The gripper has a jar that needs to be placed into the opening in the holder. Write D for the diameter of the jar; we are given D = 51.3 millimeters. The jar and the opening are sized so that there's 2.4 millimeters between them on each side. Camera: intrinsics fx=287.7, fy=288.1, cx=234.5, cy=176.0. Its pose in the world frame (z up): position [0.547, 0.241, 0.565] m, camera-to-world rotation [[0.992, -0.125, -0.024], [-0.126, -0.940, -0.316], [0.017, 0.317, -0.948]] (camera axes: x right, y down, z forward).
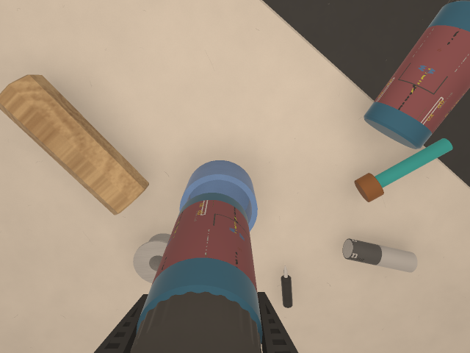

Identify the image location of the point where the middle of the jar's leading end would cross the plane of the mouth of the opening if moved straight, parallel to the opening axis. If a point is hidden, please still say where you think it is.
(215, 205)
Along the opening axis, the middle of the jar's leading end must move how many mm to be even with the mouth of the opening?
32.5 mm
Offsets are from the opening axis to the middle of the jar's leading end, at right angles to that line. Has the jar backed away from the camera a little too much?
No
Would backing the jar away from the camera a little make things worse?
No
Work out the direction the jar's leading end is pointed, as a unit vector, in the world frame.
[0.00, 0.00, -1.00]
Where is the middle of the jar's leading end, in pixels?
(212, 224)
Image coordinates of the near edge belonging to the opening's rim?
(221, 180)
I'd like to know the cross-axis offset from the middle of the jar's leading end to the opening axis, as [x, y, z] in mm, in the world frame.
[2.2, -5.4, 0.0]
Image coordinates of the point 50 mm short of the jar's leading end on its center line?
(208, 266)
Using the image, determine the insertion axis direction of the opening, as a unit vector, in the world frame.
[0.00, 0.00, -1.00]
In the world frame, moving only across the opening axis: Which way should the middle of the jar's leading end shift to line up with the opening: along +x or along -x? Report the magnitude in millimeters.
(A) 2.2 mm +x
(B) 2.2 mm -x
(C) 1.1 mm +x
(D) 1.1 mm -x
A
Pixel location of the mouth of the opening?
(218, 211)
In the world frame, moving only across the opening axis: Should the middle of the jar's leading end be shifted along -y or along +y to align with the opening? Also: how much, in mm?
-y, 5.4 mm
